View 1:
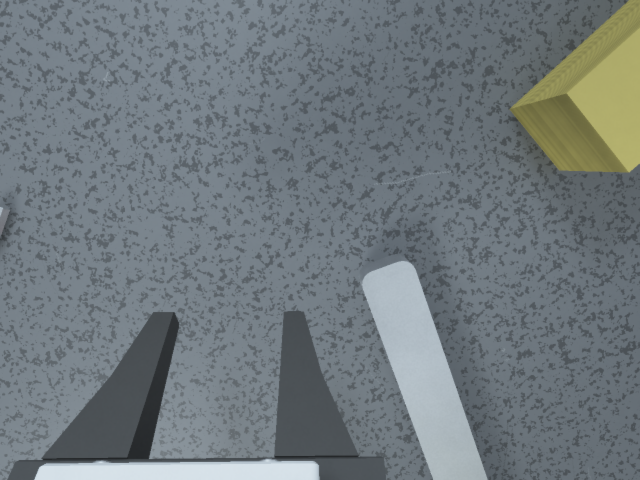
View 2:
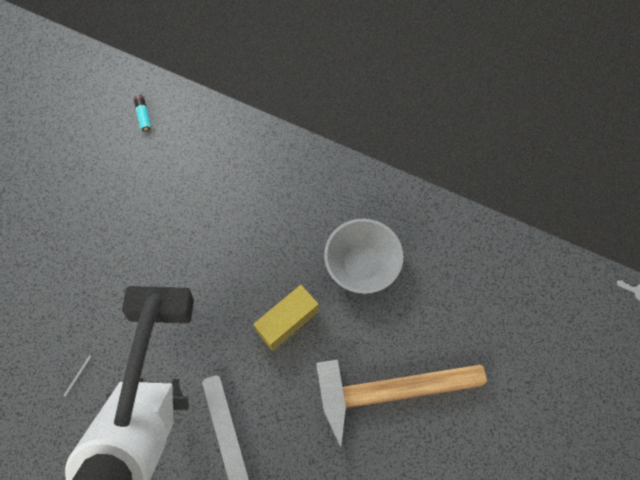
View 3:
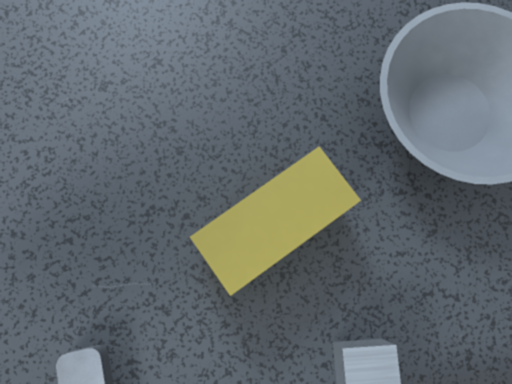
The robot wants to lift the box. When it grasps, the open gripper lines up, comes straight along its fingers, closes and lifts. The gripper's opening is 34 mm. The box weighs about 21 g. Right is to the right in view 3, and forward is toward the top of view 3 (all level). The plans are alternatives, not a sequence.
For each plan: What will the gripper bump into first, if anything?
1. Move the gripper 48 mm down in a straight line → The table
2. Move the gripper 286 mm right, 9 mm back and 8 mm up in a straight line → Nothing
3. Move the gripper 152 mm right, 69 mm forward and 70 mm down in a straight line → The table
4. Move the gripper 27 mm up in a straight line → Nothing
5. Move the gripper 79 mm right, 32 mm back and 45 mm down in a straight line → The wrench
